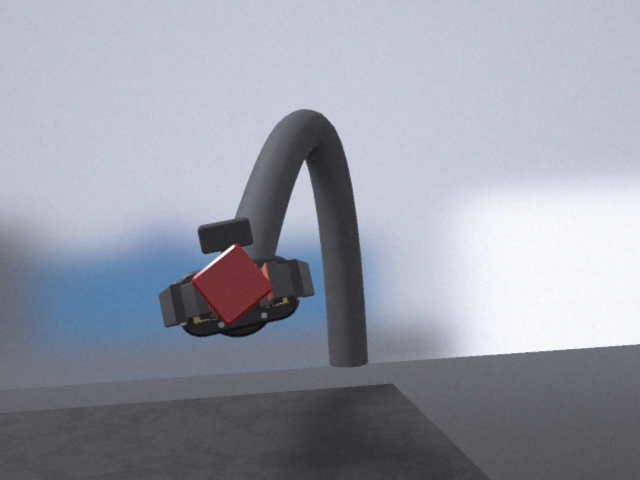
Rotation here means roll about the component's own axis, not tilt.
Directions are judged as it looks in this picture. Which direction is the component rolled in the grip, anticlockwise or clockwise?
Anticlockwise
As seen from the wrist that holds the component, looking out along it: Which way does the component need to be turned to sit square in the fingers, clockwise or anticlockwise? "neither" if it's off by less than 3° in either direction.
Anticlockwise
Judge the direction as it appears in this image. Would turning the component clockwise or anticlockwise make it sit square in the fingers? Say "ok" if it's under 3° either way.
Clockwise
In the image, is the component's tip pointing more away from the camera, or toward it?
Toward
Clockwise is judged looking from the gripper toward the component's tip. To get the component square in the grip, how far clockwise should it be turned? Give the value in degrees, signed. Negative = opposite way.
-27.4
